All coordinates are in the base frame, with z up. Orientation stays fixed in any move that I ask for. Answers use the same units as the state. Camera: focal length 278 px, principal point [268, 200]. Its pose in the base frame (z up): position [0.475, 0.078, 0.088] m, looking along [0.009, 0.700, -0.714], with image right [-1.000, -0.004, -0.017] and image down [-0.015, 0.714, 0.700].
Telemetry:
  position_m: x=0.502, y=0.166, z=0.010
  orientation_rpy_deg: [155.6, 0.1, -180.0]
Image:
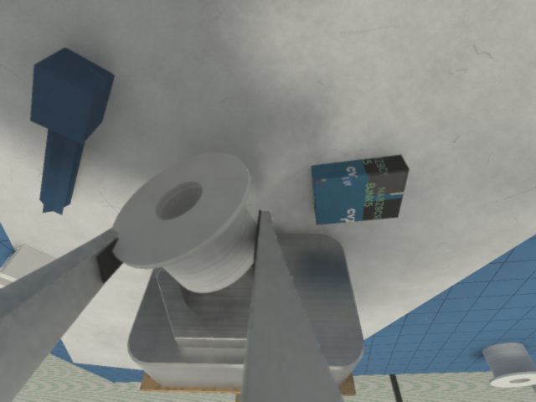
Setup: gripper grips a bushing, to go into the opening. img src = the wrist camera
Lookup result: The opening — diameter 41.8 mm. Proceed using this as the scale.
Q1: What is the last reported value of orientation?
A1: [155.6, 0.1, -180.0]
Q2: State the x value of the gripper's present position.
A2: 0.502 m
